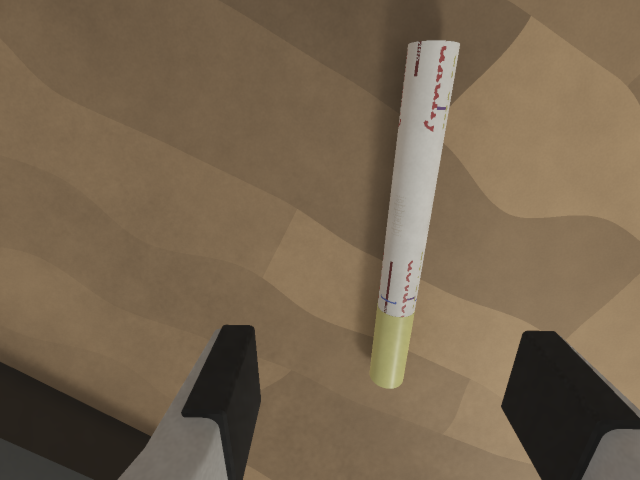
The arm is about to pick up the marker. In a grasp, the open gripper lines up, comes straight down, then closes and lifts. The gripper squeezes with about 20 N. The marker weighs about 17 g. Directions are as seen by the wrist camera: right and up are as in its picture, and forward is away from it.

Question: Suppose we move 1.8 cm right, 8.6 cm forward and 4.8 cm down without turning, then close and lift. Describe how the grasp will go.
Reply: The fingers miss it, and close on air.
